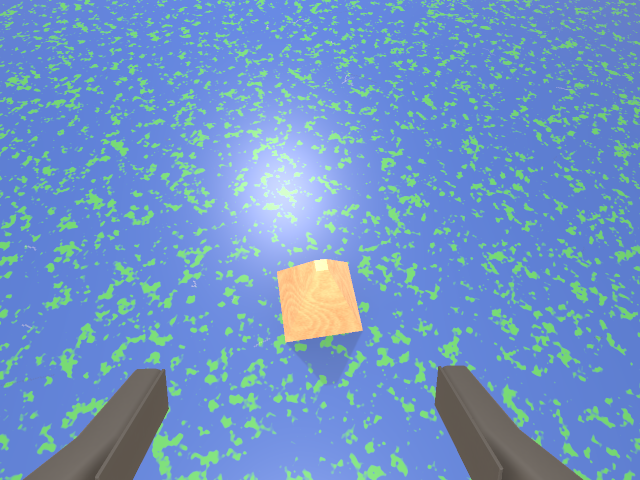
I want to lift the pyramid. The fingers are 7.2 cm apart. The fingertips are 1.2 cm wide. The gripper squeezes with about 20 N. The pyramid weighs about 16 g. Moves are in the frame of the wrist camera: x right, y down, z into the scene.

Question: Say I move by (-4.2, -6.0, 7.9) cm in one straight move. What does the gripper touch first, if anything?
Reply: Nothing

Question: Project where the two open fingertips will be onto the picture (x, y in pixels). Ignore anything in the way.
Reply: (144, 194) and (298, 196)

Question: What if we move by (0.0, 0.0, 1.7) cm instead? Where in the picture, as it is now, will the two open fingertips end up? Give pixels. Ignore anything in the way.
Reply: (188, 368) and (420, 365)

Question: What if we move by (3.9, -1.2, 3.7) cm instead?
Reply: (316, 315) and (513, 314)

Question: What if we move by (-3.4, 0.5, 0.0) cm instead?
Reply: (39, 406) and (312, 403)

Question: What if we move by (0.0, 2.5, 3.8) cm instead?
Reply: (207, 416) and (405, 413)
